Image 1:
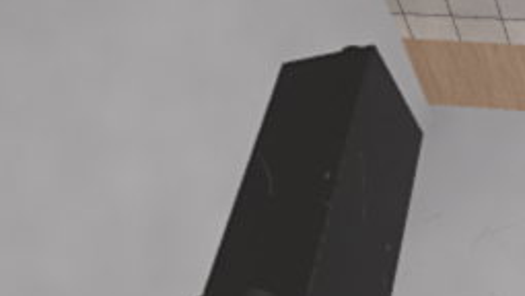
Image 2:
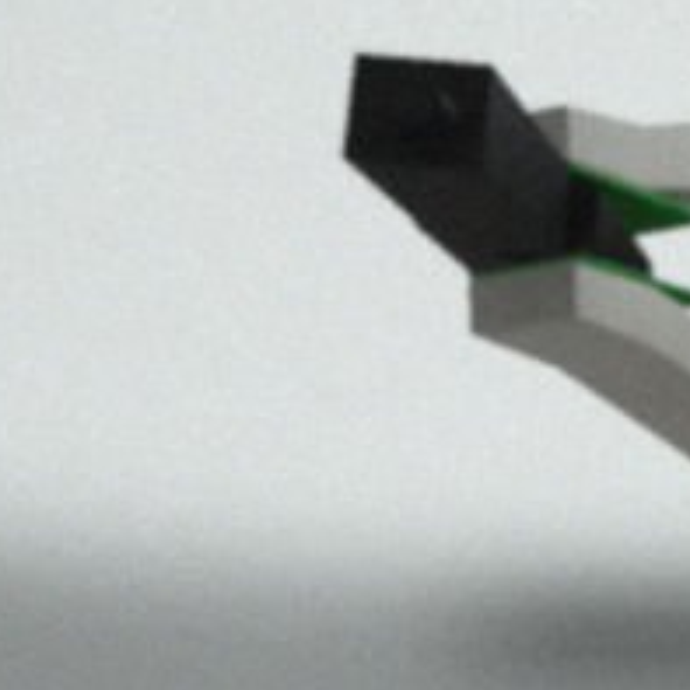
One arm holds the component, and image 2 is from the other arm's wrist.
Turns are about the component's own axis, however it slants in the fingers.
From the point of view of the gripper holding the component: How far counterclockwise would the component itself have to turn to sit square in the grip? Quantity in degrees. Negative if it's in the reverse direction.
-9
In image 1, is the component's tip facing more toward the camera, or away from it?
away
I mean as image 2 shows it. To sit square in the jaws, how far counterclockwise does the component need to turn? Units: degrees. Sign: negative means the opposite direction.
9
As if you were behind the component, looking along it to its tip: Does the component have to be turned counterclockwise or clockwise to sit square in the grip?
clockwise
